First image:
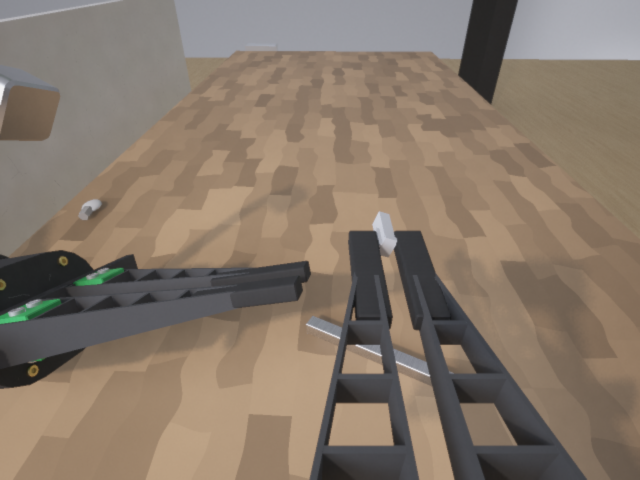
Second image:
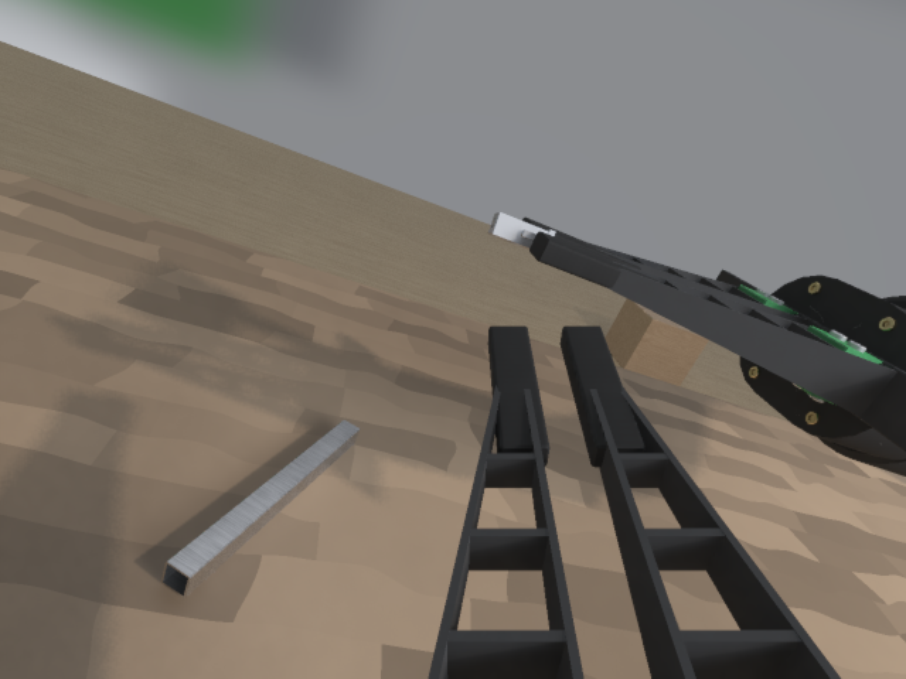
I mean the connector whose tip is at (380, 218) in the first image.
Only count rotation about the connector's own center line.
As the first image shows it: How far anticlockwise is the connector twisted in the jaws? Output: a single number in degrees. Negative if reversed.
-18.5

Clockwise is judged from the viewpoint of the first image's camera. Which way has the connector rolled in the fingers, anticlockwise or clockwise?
Clockwise
